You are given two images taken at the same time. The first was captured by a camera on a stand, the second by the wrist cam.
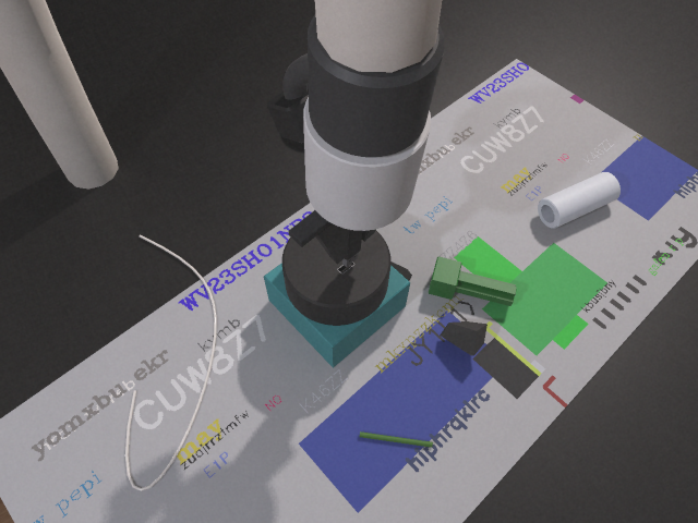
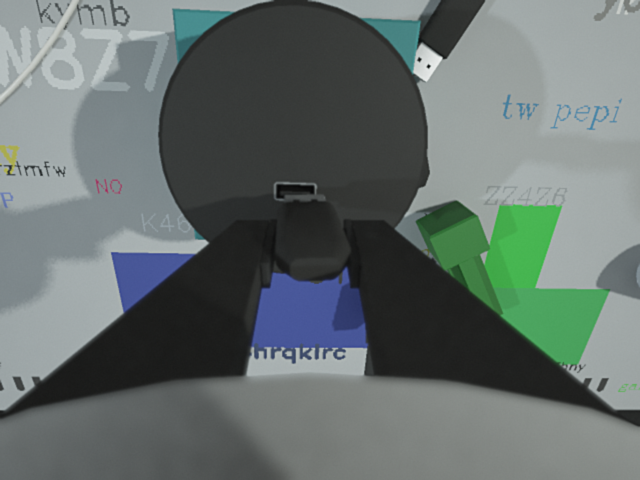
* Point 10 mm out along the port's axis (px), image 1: (346, 259)
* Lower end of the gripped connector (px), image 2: (304, 201)
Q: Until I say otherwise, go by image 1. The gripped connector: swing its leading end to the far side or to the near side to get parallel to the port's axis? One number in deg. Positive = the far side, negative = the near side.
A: +1
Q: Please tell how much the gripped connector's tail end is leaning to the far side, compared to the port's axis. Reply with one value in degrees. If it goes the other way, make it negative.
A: +1
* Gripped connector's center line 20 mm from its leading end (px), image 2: (308, 225)
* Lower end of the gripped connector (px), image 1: (350, 261)
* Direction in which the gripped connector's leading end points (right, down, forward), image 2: [-0.06, -0.42, 0.91]
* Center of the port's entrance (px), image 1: (346, 266)
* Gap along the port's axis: 6 mm
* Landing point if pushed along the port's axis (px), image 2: (304, 195)
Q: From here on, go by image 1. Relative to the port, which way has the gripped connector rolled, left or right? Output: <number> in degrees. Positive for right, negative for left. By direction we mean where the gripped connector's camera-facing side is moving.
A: +2
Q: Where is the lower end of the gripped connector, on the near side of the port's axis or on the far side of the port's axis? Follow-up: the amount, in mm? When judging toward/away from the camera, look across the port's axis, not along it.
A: 1 mm to the far side
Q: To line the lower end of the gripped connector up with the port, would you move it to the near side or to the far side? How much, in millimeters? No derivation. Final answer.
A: 1 mm to the near side
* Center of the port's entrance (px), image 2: (295, 191)
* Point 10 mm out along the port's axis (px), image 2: (295, 201)
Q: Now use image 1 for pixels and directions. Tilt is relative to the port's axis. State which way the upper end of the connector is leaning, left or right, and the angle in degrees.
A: Right, 2 degrees
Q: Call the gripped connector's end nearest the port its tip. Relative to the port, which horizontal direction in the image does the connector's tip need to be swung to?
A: Right
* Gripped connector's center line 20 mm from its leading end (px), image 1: (351, 245)
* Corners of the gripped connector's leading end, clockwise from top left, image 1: (342, 263), (353, 254), (357, 258), (346, 267)
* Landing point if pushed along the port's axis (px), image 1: (350, 265)
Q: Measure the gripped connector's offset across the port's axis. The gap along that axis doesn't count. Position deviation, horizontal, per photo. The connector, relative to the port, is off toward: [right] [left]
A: Right
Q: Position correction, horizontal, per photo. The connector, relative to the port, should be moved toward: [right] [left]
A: Left
